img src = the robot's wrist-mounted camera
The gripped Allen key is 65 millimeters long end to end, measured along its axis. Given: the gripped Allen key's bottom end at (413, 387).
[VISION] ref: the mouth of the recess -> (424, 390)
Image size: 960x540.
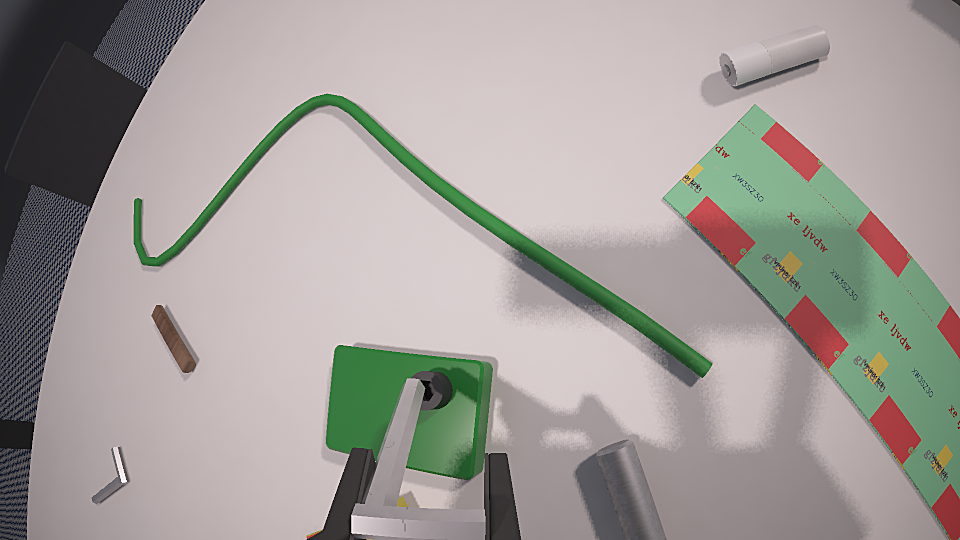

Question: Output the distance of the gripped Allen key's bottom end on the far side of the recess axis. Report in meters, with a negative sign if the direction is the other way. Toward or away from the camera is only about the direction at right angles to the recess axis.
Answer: -0.0027
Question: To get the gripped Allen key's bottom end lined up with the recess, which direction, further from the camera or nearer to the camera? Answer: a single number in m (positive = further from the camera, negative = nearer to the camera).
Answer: 0.0027
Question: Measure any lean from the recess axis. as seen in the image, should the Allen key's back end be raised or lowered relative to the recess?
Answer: it should be raised.
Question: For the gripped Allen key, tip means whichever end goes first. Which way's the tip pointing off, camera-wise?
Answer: Away from the camera.
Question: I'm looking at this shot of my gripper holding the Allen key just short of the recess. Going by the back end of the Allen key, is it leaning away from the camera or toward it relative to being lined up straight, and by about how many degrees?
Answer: Toward the camera, 17.4°
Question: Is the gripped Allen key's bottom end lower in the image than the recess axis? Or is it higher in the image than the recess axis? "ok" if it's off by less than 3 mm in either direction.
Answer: ok
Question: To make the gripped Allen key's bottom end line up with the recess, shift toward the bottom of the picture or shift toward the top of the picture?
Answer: down
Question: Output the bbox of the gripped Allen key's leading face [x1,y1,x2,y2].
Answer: [404, 379, 423, 395]
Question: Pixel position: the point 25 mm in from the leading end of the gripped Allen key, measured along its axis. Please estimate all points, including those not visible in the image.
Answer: (401, 429)
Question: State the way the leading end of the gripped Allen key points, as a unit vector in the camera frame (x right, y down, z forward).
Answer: [-0.01, -0.21, 0.98]
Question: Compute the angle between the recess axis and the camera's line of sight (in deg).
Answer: 25.5
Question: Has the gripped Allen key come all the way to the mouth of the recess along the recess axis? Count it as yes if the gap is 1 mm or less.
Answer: no
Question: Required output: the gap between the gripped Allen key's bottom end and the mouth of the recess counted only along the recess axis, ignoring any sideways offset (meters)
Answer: 0.0133
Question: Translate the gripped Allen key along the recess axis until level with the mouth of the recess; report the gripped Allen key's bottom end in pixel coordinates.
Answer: (431, 387)
